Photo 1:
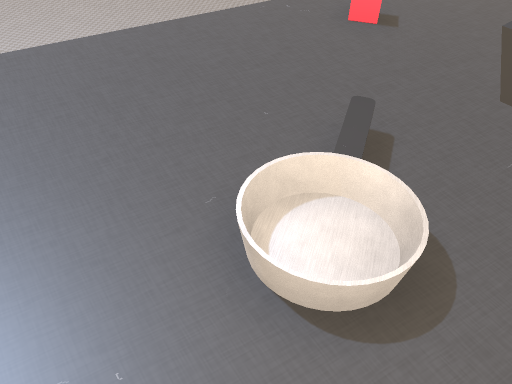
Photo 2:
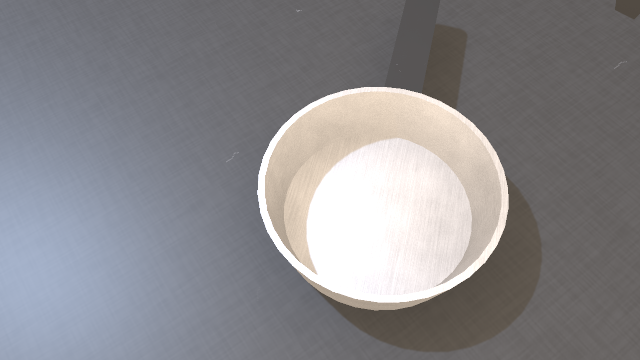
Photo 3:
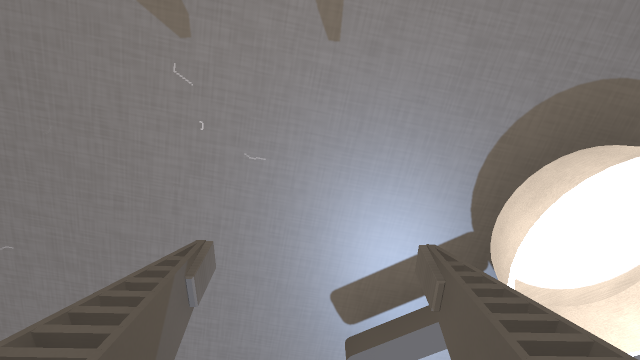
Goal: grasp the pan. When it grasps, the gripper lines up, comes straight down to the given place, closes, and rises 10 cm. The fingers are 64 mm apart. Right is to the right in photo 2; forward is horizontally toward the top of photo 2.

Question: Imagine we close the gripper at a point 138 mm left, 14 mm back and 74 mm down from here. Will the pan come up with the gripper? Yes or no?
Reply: No

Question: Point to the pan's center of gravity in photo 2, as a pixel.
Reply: (381, 190)
